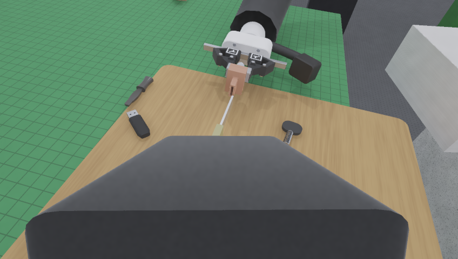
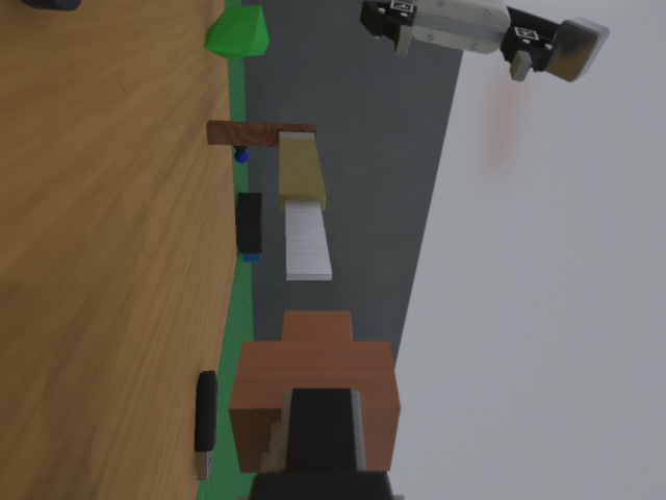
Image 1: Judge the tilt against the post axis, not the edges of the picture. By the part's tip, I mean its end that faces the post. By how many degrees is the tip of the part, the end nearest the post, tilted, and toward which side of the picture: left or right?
2° to the right

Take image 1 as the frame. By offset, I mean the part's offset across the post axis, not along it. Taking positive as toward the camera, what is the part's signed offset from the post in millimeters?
+0.6 mm

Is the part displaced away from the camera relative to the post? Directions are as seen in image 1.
No

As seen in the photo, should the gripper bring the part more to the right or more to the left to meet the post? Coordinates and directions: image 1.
It should bring it more to the right.

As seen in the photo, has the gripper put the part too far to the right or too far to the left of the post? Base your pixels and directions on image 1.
It has put it too far to the left.

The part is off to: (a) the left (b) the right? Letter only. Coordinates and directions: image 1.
a

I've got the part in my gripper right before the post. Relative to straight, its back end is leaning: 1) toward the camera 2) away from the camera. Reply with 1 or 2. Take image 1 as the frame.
2

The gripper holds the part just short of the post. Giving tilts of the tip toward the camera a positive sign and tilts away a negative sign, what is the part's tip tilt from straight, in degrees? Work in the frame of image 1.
+5°

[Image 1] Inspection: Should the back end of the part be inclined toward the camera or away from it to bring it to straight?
The back end should be inclined 5° toward the camera.
